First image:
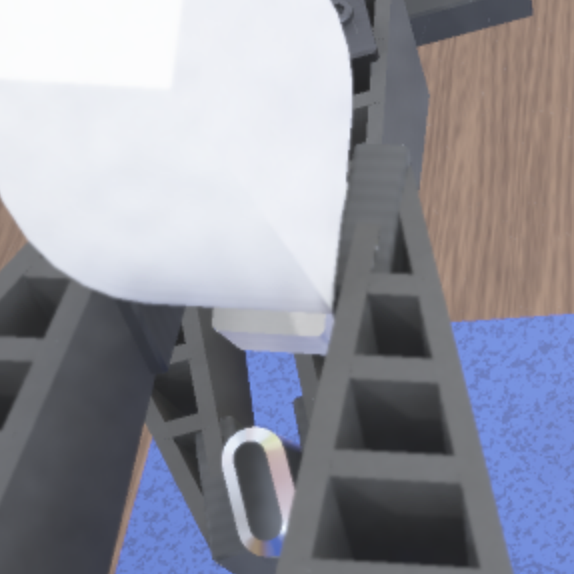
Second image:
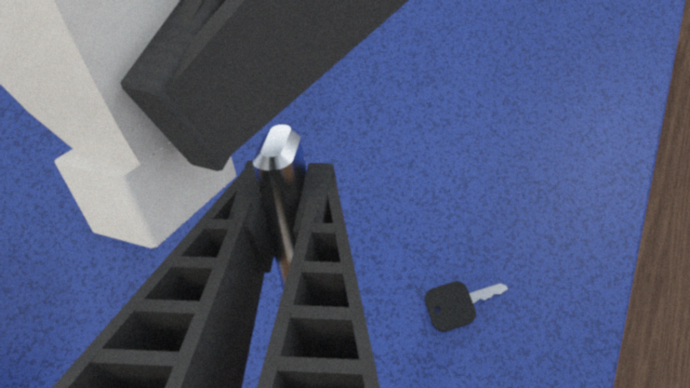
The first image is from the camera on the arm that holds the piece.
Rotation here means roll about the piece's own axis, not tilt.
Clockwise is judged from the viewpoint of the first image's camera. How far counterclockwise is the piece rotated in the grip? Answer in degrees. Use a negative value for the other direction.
0
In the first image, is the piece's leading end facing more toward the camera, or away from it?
Away
